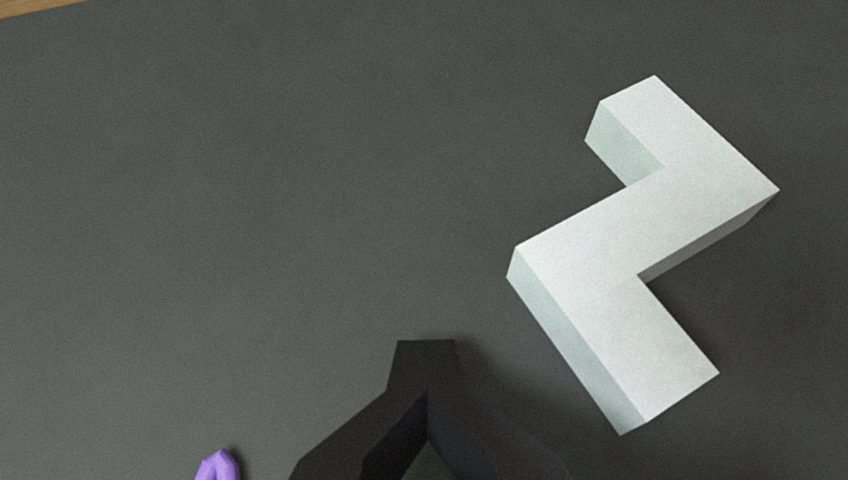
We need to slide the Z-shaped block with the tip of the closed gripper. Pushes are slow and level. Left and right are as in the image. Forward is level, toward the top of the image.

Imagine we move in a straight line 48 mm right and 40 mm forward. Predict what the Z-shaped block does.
It slides, and turns clockwise by about 10° (seen from above).
